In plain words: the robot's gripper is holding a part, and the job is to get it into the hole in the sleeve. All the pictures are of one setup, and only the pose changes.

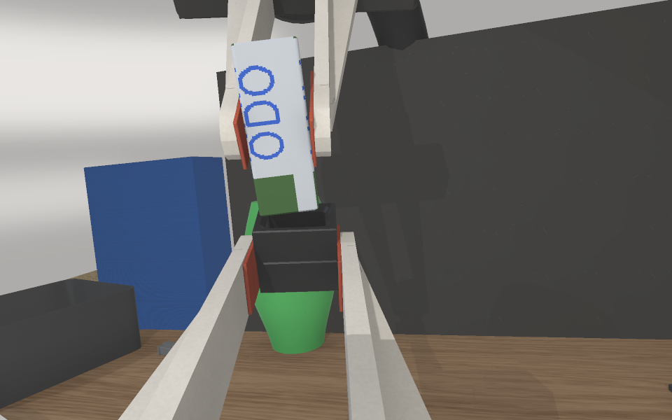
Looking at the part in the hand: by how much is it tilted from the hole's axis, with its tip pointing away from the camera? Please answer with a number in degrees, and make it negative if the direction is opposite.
-11
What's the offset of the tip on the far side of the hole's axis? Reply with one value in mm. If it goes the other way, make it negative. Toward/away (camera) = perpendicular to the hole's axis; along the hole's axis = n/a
-2
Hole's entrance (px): (295, 216)
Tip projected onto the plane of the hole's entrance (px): (291, 220)

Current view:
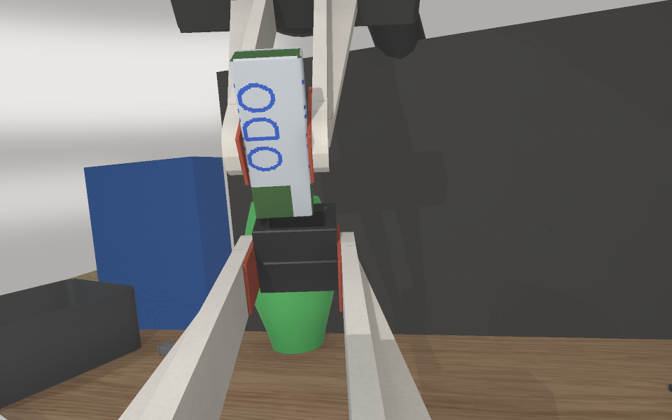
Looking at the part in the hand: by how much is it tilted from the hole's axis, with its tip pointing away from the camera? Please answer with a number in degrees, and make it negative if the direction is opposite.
5
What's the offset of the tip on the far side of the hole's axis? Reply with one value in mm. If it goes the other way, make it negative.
1
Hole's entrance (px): (295, 216)
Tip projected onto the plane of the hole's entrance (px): (286, 214)

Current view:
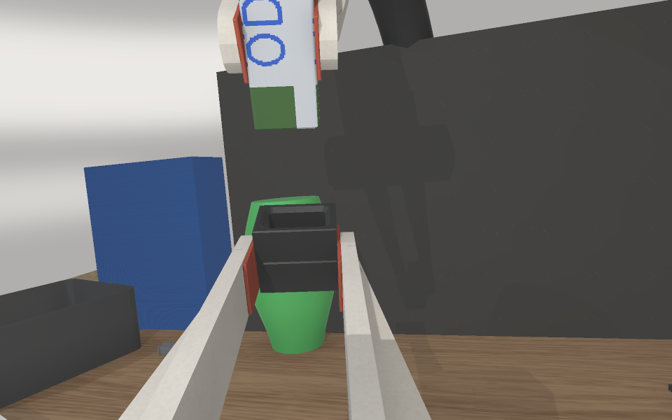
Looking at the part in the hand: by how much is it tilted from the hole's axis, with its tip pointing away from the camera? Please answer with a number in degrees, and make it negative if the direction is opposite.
0
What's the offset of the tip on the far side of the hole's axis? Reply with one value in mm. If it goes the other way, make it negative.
0
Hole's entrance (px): (295, 216)
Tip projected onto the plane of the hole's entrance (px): (295, 216)

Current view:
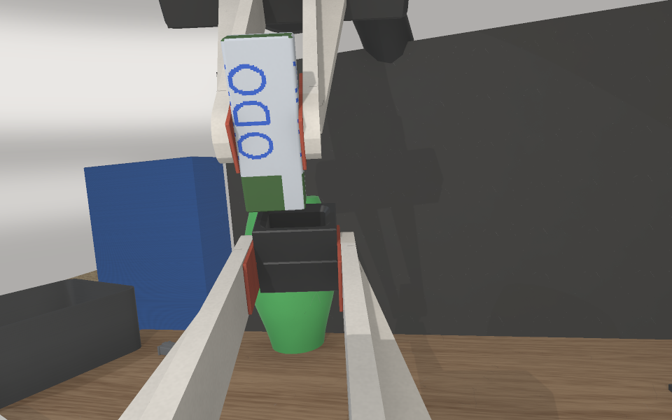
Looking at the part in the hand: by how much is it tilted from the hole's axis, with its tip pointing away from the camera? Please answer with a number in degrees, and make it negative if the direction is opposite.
-1
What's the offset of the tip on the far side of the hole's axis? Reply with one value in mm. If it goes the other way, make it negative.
-1
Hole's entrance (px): (295, 216)
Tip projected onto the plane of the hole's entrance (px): (278, 220)
